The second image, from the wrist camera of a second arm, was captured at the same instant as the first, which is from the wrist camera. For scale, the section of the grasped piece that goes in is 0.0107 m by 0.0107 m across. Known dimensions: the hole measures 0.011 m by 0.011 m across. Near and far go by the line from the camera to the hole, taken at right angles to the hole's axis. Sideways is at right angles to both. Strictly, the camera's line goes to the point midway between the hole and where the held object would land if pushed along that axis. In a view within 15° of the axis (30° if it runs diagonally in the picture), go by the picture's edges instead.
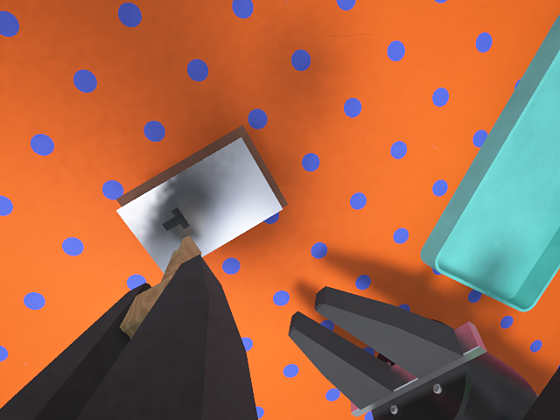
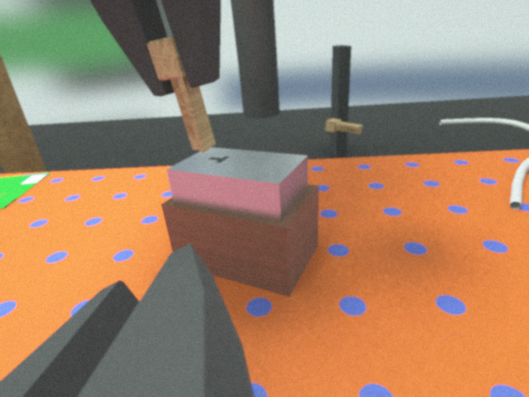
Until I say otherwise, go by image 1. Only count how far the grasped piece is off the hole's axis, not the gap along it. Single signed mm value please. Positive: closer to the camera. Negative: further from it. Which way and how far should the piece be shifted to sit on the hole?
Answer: 6.4
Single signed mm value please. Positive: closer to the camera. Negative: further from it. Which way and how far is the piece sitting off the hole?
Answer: -6.4
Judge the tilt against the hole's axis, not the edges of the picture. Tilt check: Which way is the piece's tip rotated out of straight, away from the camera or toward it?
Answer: The tip is rotated 7° toward the camera.
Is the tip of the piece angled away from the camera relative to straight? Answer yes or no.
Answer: no
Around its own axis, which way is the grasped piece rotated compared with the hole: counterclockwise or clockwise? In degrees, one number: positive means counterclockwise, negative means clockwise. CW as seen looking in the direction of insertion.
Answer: 0
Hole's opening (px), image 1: (174, 222)
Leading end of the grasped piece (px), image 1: (185, 249)
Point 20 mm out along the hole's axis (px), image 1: (166, 234)
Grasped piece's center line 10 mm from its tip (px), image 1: (182, 260)
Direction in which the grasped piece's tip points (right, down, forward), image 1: [-0.12, -0.34, 0.93]
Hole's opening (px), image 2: (217, 158)
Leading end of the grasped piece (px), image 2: (202, 148)
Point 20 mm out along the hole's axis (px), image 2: (212, 125)
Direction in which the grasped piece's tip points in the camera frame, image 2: [0.19, 0.86, 0.47]
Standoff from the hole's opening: 10.5 mm
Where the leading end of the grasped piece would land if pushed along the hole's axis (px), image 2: (205, 166)
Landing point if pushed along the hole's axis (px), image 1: (188, 242)
